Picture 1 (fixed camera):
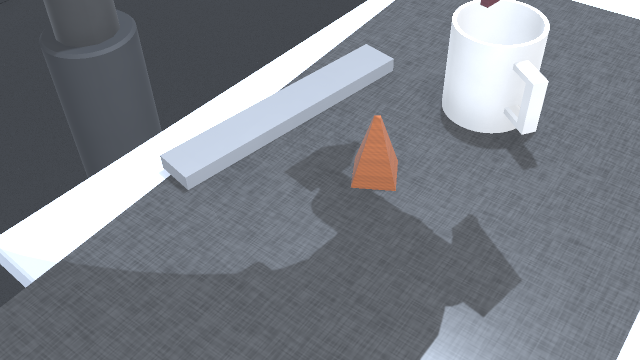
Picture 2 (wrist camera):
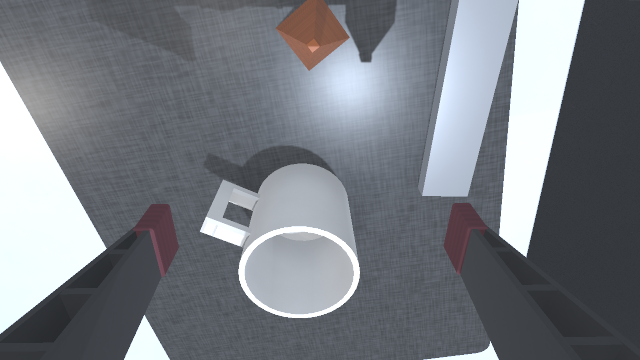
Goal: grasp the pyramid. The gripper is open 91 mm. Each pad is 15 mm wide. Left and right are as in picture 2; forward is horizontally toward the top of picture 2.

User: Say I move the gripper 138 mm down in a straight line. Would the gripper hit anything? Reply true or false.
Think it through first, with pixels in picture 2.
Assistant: Path of the gripper's tip: [312, 226] to [312, 105]
Height above the table: 145 mm to 8 mm
Nothing is in the way.
Answer: false
